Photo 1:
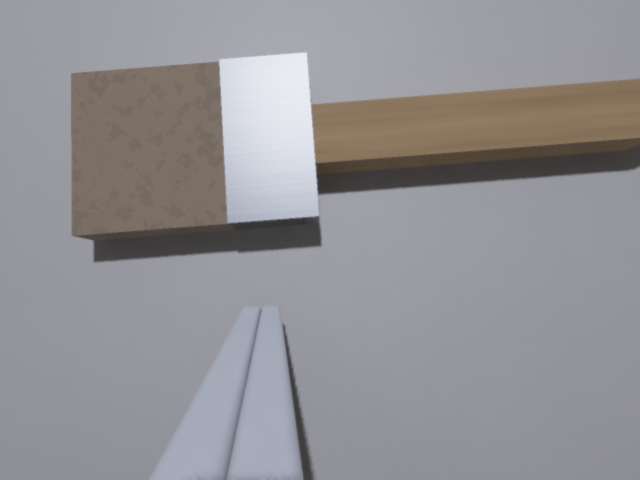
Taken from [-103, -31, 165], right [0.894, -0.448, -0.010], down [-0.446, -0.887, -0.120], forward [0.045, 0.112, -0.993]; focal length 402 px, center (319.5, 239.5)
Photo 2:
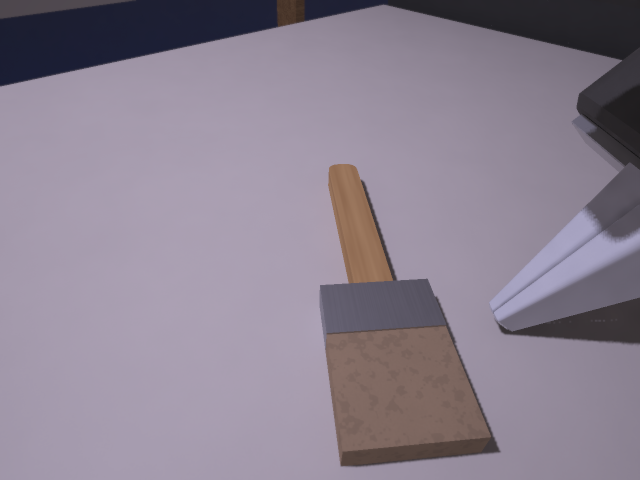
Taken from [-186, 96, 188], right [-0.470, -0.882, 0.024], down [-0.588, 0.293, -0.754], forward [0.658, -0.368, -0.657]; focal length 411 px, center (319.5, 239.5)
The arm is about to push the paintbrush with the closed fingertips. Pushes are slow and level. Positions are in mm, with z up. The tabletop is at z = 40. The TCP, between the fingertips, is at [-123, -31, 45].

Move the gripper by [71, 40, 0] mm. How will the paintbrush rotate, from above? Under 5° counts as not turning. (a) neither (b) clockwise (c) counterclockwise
c

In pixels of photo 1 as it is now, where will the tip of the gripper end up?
[412, 101]

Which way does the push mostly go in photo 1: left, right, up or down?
up

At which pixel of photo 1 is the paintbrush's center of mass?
[306, 141]

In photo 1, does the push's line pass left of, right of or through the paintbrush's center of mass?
Right of it
